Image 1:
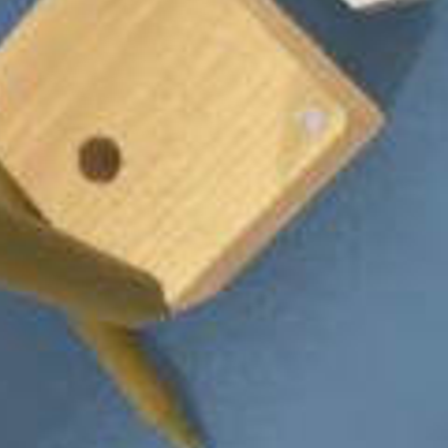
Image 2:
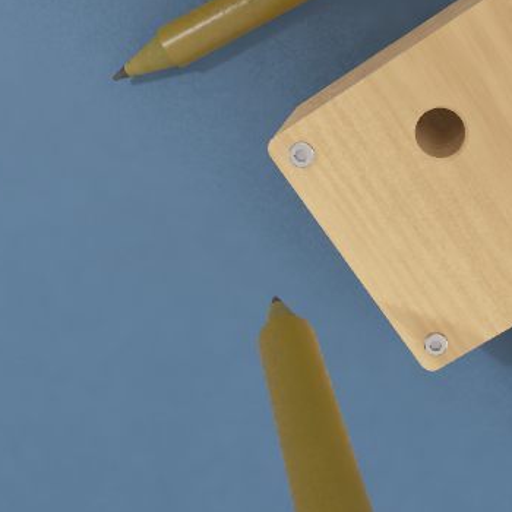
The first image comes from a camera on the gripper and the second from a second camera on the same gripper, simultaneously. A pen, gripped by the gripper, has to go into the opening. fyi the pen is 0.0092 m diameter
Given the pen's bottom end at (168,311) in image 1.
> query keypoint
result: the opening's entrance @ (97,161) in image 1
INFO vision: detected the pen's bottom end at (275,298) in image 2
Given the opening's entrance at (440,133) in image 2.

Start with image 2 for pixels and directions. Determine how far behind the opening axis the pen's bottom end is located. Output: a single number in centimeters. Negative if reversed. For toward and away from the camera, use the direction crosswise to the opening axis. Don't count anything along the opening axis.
2.99
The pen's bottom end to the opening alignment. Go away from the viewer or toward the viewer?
toward
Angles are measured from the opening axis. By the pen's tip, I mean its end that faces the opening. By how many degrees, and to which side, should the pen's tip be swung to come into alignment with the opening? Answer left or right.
17 degrees, right
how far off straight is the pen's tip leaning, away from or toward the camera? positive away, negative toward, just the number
-2°
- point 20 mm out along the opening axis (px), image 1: (48,165)
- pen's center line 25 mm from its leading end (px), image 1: (111,289)
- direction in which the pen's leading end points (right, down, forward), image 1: [0.16, 0.29, 0.94]
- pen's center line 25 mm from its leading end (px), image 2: (296,374)
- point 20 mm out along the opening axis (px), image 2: (439,157)
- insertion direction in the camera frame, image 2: [-0.02, -0.39, 0.92]
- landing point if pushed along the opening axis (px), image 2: (300,243)
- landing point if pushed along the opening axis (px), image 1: (230,284)
